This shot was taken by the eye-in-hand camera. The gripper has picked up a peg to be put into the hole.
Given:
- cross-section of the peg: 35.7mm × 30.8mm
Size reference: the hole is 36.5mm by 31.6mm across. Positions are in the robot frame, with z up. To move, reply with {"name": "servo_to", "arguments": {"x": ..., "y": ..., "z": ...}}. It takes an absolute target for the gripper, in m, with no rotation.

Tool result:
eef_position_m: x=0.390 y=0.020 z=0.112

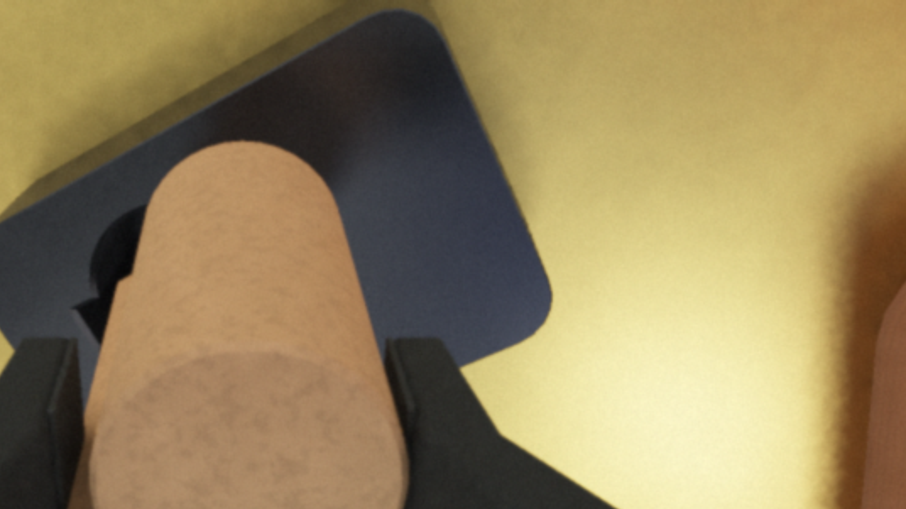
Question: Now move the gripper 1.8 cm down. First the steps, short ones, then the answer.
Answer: Now at x=0.390 y=0.020 z=0.112
Move by x=0.000 y=0.000 z=-0.018
x: 0.390 + 0.000 = 0.390
y: 0.020 + 0.000 = 0.020
z: 0.112 - 0.018 = 0.094
=> {"name": "servo_to", "arguments": {"x": 0.390, "y": 0.020, "z": 0.094}}
